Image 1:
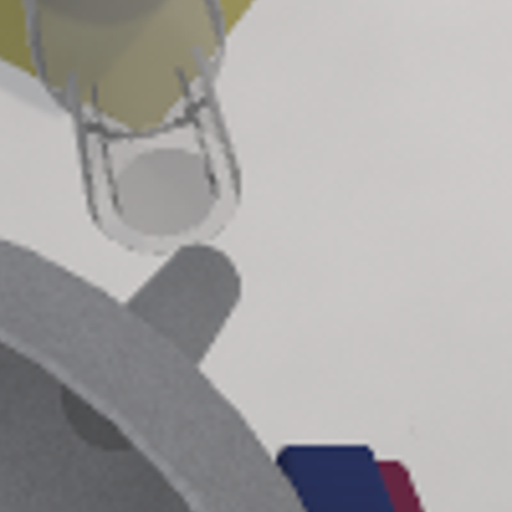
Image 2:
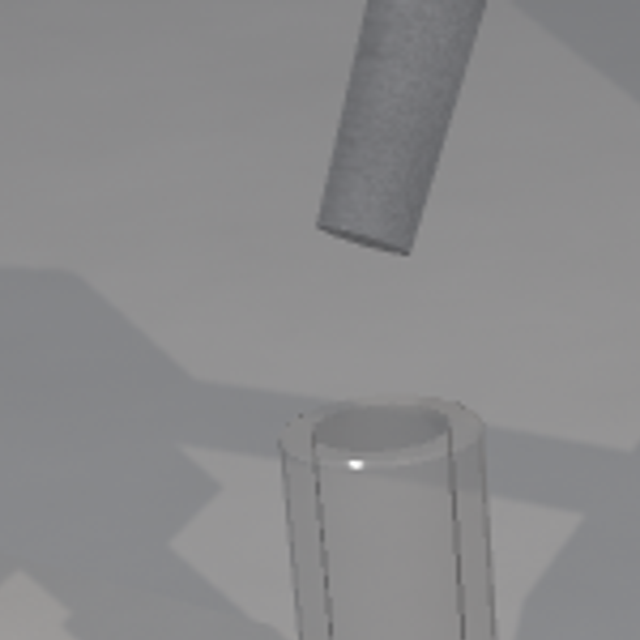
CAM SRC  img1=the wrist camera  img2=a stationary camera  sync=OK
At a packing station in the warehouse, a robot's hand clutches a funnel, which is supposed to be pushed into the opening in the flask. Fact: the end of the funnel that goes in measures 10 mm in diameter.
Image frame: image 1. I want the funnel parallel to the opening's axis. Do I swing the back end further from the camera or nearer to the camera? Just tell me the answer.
further

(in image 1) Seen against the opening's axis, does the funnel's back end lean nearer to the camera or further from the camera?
nearer

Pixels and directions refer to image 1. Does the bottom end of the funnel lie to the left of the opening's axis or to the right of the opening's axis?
right

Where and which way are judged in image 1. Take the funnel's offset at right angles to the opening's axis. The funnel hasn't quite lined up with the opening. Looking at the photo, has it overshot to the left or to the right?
It has overshot to the right.

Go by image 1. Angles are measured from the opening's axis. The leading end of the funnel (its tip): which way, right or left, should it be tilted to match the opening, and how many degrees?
Left, 22°

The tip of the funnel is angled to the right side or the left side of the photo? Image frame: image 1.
It is angled to the right side.

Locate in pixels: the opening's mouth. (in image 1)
(164, 192)

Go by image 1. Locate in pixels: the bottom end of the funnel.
(203, 281)

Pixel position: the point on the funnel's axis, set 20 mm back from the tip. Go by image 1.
(139, 362)

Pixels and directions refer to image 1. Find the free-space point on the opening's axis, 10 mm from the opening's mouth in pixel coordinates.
(177, 247)

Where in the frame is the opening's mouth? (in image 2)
(380, 427)

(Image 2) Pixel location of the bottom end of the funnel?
(363, 240)

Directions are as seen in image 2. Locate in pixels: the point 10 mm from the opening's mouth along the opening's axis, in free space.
(371, 310)

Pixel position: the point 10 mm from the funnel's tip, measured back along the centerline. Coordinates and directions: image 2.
(395, 117)

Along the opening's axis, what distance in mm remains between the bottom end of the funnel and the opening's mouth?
16.3 mm

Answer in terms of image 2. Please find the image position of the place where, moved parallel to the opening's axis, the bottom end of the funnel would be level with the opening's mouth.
(378, 434)

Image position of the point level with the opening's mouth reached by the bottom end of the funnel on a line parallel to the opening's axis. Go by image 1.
(179, 189)
